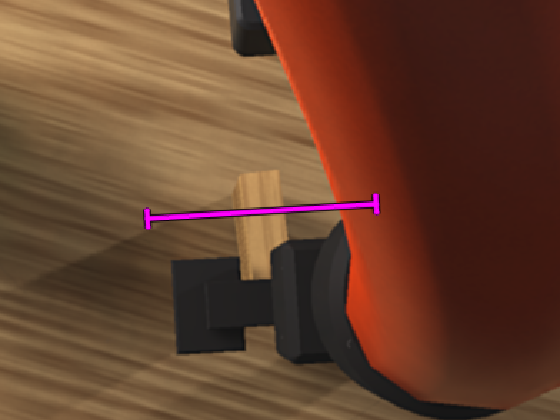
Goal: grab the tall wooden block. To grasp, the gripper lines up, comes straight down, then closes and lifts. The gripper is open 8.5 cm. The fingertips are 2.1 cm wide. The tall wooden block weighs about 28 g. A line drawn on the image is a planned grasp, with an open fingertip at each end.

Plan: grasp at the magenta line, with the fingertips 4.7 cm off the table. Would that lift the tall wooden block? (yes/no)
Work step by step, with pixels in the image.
Open fingertips: [147, 218] and [376, 204]
Way in: clear.
The fingers overlap it by 2.9 cm from their tips.
Width at the pads: 1.3 cm
Once gripped, the pads press on it head-on.
Weight: about 28 g
Center of mass: [260, 242], 1.1 cm horizontally from the middle of where it's gripped
The pads can hold that.
Answer: yes
